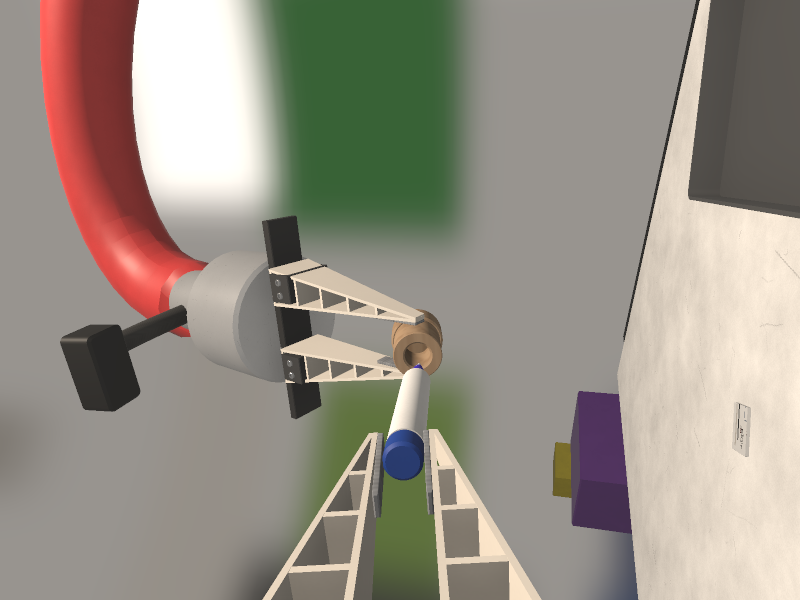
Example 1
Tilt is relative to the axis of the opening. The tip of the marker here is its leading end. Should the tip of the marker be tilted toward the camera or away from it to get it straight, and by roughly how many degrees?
Toward the camera, 7°

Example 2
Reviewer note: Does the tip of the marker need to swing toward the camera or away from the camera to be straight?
The tip needs to swing 7° toward the camera.

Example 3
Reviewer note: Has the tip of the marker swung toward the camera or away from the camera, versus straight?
The tip has swung 7° away from the camera.

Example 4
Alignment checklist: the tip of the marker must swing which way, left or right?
left

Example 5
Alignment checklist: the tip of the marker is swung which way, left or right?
right
